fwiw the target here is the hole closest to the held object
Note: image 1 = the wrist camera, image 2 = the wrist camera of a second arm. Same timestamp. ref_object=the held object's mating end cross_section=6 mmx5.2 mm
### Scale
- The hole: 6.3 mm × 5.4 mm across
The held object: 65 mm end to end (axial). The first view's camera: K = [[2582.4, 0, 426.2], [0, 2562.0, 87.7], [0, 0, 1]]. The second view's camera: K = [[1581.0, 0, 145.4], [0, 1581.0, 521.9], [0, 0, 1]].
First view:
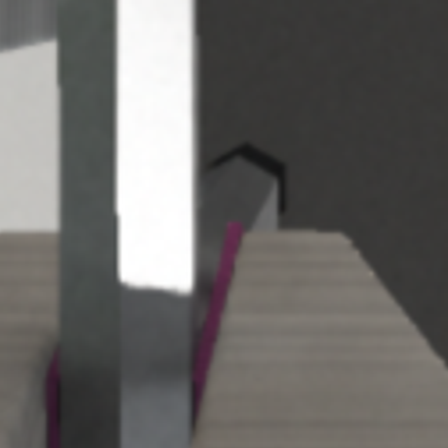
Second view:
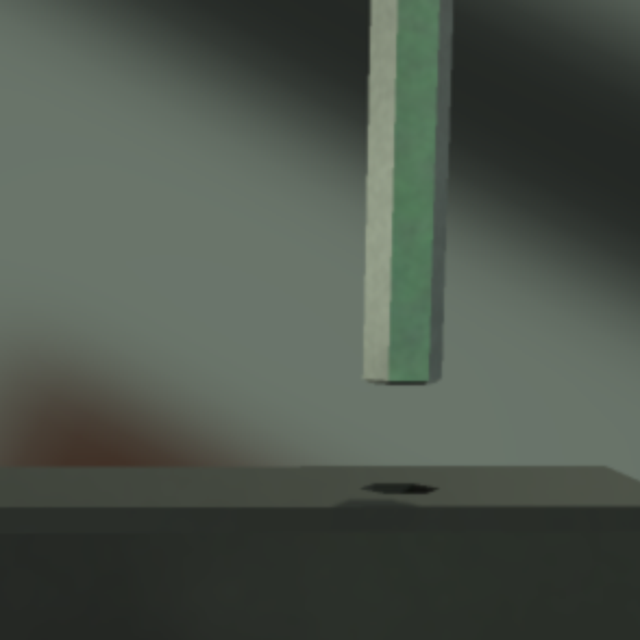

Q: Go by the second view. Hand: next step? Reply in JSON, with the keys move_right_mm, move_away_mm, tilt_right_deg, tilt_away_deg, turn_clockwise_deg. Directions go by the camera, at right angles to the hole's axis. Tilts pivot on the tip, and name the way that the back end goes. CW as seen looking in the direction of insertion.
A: {"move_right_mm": 0.0, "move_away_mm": 0.0, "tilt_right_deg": 0, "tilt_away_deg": 0, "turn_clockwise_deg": 0}
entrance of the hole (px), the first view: x=246, y=187
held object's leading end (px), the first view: x=237, y=201
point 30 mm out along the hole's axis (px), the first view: x=210, y=245
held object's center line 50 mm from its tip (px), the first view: x=159, y=327
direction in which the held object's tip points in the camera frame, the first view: [0.00, -0.07, 1.00]
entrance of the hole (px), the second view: x=399, y=488
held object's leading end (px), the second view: x=402, y=382
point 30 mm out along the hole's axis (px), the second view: x=410, y=85
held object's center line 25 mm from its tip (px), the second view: x=411, y=41
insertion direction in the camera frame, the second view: [0.00, 0.99, 0.17]
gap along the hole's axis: 0.8 cm
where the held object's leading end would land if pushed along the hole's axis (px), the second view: x=399, y=488
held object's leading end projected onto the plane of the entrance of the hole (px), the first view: x=246, y=187
